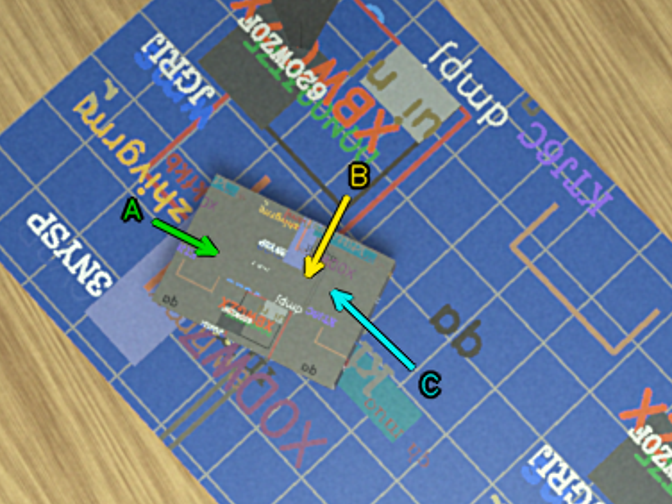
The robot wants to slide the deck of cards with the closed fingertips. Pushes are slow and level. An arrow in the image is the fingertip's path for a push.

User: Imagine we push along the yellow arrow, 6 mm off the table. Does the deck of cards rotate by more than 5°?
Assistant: Yes.
